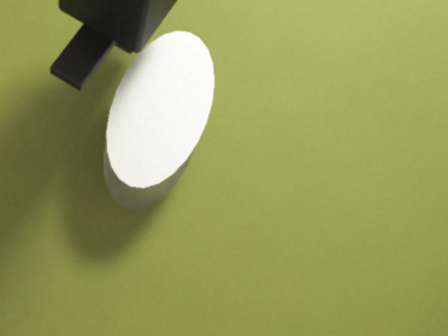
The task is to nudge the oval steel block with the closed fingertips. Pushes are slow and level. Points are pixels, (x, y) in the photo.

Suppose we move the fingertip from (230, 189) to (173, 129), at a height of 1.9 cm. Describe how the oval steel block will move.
It slides along with almost no turn.
